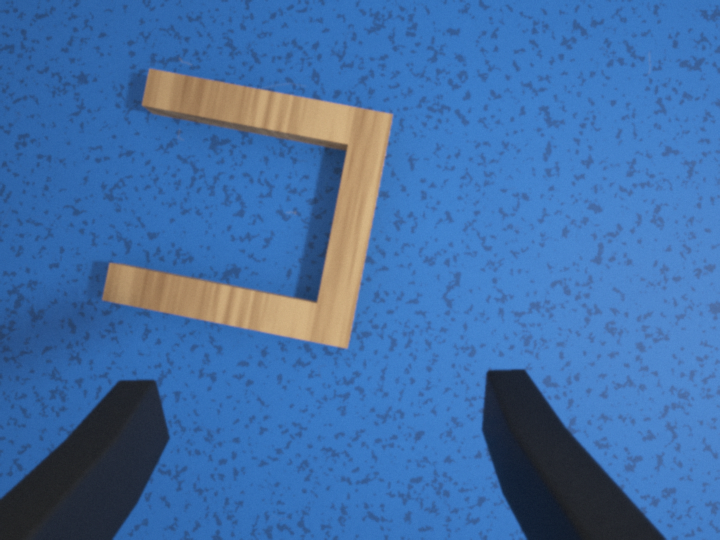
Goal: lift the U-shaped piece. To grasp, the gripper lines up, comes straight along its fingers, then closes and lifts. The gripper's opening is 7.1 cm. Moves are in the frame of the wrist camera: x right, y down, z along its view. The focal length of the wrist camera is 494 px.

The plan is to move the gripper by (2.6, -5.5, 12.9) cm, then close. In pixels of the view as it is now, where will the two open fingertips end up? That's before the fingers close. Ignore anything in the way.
(323, 221) and (470, 216)

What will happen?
It's held firmly, and lifts cleanly.

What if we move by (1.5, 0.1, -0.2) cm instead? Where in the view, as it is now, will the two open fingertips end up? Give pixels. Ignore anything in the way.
(229, 416) and (555, 408)

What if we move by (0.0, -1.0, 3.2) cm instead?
(207, 344) and (455, 337)

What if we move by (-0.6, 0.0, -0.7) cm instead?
(119, 421) and (463, 411)

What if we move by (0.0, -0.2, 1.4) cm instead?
(185, 387) and (469, 379)

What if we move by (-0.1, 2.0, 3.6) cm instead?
(207, 445) and (448, 438)

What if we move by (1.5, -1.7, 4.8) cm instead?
(269, 313) and (492, 306)

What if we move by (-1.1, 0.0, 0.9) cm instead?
(131, 399) and (426, 391)
